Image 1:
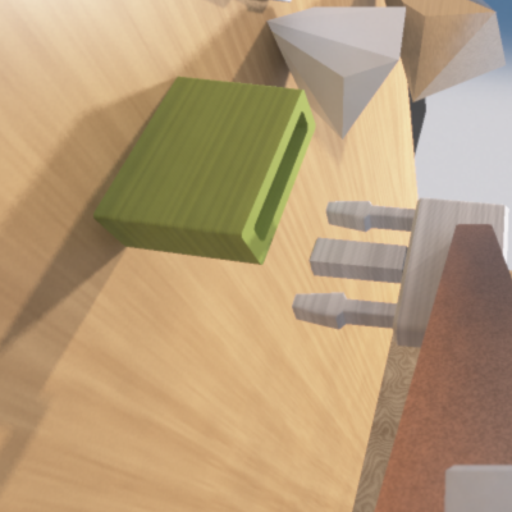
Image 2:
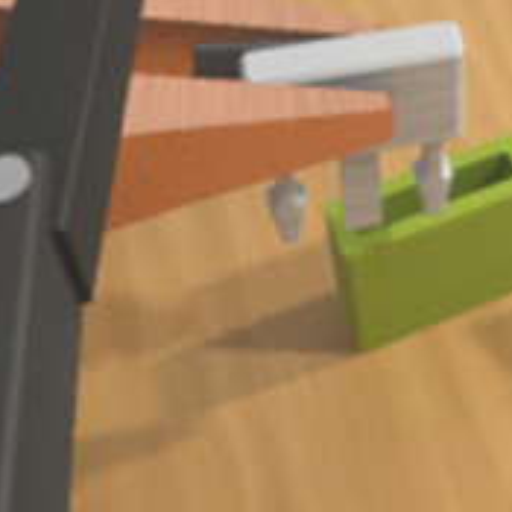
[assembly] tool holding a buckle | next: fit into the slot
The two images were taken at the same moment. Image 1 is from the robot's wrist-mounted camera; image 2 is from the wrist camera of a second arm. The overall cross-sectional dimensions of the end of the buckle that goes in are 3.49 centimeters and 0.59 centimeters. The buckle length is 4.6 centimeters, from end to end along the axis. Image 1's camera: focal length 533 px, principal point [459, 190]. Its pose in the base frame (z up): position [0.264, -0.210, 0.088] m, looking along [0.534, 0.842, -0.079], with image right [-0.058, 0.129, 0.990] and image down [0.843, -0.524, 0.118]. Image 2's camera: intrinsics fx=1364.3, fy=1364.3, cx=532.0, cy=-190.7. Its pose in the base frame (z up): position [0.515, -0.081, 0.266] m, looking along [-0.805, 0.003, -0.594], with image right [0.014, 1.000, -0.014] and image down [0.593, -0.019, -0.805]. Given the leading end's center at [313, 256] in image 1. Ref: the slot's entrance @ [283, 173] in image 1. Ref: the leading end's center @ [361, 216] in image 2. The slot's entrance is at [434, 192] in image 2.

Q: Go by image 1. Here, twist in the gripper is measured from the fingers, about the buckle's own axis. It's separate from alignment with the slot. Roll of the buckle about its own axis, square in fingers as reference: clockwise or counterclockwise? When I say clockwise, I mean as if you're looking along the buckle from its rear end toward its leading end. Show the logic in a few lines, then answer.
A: Across its leading end, its midline runs from [294, 313] to [330, 207]
Square in the fingers, that would run from [292, 309] to [331, 211]
So it's rolled about 5° counterclockwise
Answer: Counterclockwise
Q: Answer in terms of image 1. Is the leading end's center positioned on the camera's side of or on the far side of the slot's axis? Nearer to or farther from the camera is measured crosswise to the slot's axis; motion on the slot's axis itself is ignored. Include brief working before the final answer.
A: Image 1: leading end at [313, 256], slot at [283, 173]
Image 2: leading end at [361, 216], slot at [434, 192]
Let g be the gap along the axis, d the offset away from image 1's camera, and s the offset downward in image 1
s ≈ 19.1 mm
In image 1 it looks 9.1 mm out along the axis: 0.92 g + 0.39 d - 0.03 s = 9.1
In image 2 it looks -3.0 mm out along the axis: 0.62 g - 0.54 d - 0.57 s = -3.0
Solving: g = 11.2 mm, d = -1.7 mm
Answer: Camera's side
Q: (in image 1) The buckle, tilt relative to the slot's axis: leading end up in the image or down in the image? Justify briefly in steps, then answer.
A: Leading end at [313, 256]
30 mm back along its center line: [438, 267]
If it were straight, that would be at [437, 272]
The difference has a component of 4.4 px up in the image
At about 4.26 px/mm, that's 4.4 / 4.26 = 1.0 mm
Its rear end leans asin(1.0 / 30) = 2° that way, so its leading end points down in the image
Answer: Down
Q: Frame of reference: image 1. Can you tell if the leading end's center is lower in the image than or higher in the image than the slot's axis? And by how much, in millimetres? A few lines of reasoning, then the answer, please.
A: Leading end at [313, 256], slot at [283, 173]
Gap along the axis ≈ 11.2 mm
Pushed straight in, it lands at [268, 250]
Its miss has a component of 78.4 px down in the image
Scale that way ≈ 4.1 px/mm
Offset = 78.4 / 4.1 = 19.1 mm
Answer: Lower, 19.1 mm
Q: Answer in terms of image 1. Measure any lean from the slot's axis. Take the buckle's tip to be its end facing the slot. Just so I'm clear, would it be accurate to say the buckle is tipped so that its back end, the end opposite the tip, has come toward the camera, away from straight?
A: No
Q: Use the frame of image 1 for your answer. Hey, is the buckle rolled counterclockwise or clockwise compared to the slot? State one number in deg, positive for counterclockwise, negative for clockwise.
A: -10
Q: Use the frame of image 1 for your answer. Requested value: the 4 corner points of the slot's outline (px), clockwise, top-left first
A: [302, 108], [309, 127], [263, 244], [252, 229]
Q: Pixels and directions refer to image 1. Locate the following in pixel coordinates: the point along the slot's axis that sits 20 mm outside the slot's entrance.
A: [362, 182]
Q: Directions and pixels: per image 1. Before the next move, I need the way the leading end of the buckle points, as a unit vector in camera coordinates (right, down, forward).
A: [-1.00, -0.09, 0.04]
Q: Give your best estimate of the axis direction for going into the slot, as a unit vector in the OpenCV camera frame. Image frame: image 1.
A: [-0.99, -0.12, 0.08]
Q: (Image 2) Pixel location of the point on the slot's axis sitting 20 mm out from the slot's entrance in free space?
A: [428, 128]
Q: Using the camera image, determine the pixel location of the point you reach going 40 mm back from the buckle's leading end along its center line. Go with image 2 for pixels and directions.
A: [353, 74]
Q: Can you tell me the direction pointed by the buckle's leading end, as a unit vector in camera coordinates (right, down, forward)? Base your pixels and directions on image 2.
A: [-0.04, 0.81, 0.59]
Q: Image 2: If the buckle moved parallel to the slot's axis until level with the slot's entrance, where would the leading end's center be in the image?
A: [366, 251]
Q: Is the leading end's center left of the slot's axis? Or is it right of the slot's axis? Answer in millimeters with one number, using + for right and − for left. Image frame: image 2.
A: -15.0
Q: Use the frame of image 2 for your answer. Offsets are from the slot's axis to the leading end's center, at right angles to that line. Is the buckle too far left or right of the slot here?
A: left
